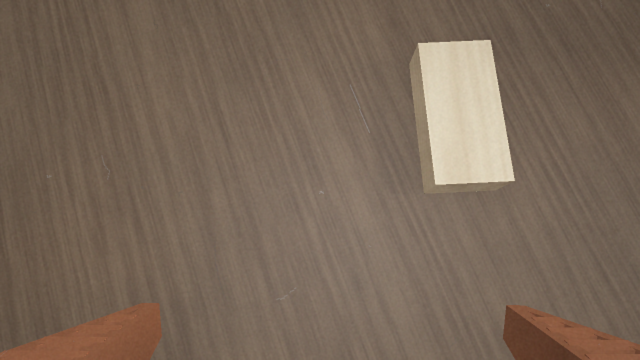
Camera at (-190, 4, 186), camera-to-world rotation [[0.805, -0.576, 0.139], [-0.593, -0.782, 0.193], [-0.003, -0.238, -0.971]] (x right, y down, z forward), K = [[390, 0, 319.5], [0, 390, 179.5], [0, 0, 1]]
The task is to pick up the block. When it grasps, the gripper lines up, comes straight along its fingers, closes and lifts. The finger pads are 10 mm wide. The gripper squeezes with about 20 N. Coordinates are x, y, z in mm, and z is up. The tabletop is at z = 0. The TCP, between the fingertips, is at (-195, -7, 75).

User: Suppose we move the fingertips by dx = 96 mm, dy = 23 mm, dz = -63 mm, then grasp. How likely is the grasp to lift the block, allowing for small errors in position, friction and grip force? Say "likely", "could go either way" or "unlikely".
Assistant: likely

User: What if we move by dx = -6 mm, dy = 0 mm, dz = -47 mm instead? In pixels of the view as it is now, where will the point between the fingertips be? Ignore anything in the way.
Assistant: (315, 317)

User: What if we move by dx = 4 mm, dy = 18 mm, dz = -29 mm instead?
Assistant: (307, 260)

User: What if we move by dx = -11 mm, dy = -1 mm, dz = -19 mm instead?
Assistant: (303, 337)
